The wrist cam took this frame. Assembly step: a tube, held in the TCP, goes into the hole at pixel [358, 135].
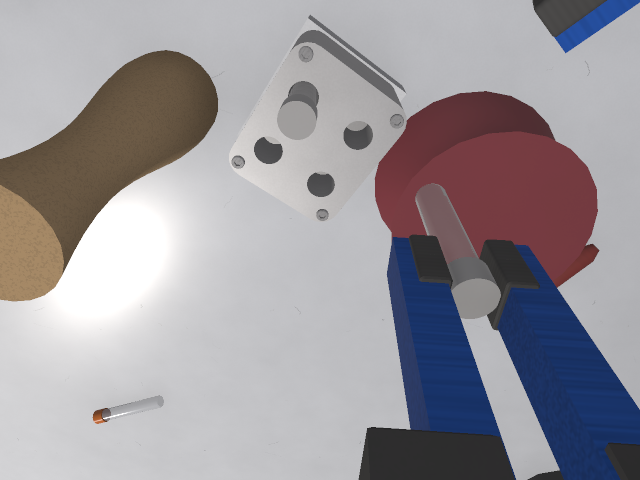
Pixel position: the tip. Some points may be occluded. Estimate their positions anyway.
(430, 196)
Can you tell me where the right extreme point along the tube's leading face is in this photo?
(444, 192)
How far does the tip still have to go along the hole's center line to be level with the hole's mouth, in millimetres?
34 mm
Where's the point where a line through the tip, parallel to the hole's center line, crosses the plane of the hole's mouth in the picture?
(416, 162)
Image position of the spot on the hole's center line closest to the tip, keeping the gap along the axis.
(361, 165)
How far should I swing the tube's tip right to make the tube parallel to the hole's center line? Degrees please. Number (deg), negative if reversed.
+0.7
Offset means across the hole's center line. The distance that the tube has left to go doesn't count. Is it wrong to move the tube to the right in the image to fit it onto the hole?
Yes
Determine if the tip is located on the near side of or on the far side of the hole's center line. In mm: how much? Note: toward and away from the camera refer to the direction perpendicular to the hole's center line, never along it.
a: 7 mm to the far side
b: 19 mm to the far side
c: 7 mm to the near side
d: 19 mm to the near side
b
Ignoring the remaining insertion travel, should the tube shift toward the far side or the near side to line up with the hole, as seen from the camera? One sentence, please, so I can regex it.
It should shift toward the near side.
